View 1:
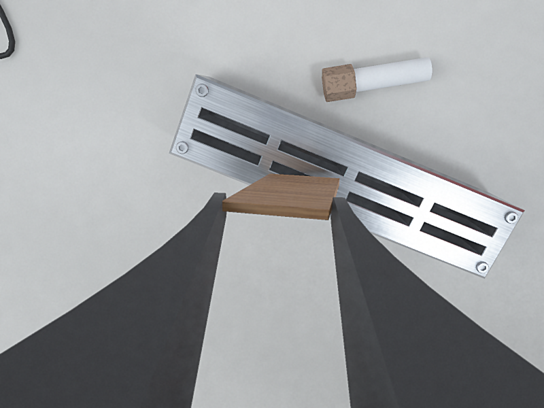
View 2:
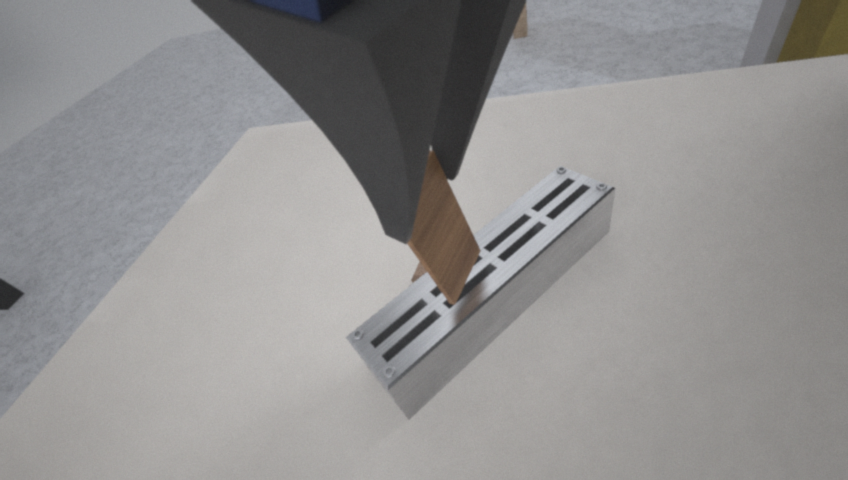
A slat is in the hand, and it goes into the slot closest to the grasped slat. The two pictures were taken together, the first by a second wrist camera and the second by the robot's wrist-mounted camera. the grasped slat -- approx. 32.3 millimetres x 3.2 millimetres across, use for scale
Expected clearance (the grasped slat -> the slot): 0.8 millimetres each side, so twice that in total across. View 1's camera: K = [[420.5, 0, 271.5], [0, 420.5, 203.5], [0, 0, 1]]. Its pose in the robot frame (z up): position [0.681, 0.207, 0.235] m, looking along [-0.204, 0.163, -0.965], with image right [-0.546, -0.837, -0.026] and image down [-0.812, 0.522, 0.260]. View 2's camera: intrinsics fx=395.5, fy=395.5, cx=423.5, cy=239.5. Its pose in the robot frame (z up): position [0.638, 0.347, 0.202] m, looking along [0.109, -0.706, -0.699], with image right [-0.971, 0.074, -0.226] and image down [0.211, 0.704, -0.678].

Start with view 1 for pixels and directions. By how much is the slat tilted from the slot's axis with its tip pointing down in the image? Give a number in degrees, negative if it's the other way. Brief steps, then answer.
Tip at (304, 179)
50 mm back along its center line: (286, 198)
If it were straight, that would be at (310, 208)
The difference has a component of 9.9 px up in the image
At about 2.8 px/mm, that's 9.9 / 2.8 = 3.5 mm
Its tail end leans asin(3.5 / 50) = 4° that way, so its tip points down in the image
Final answer: 4
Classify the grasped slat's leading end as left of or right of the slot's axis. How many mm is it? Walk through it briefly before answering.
Tip at (304, 179), slot at (304, 178)
Gap along the axis ≈ 7.3 mm
Pushed straight in, it lands at (303, 176)
Its miss has a component of 0.9 px left
Scale that way ≈ 2.1 px/mm
Offset = 0.9 / 2.1 = 0.4 mm
Final answer: Left, 0.4 mm
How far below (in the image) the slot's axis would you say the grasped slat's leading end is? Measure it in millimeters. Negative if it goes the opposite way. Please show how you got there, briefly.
Tip at (304, 179), slot at (304, 178)
Gap along the axis ≈ 7.3 mm
Pushed straight in, it lands at (303, 176)
Its miss has a component of 2.8 px up in the image
Scale that way ≈ 2.06 px/mm
Offset = 2.8 / 2.06 = 1.4 mm
Final answer: -1.4
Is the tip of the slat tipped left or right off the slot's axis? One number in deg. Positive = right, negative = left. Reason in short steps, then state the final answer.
Tip at (304, 179)
50 mm back along its center line: (286, 198)
If it were straight, that would be at (310, 208)
The difference has a component of 25.0 px left
At about 2.91 px/mm, that's 25.0 / 2.91 = 8.6 mm
Its tail end leans asin(8.6 / 50) = 10° that way, so its tip points right
Final answer: 10
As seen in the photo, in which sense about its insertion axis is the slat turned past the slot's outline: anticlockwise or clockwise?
anticlockwise
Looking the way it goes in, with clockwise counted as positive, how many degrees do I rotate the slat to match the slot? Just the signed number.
+20
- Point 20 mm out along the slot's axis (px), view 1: (306, 188)
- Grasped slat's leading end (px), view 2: (465, 276)
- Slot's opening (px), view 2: (470, 285)
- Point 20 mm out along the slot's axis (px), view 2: (464, 260)
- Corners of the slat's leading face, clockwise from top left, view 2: (475, 249), (480, 250), (455, 305), (449, 303)
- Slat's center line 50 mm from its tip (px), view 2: (431, 216)
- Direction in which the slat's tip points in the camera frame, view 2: [0.36, 0.56, 0.74]
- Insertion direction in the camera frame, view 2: [0.23, 0.68, 0.70]
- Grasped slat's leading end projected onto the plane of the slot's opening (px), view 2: (467, 285)
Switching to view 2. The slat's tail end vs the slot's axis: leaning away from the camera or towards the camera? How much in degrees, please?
Towards, 6 deg
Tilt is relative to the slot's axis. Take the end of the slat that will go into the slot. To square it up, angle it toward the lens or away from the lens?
Toward the lens
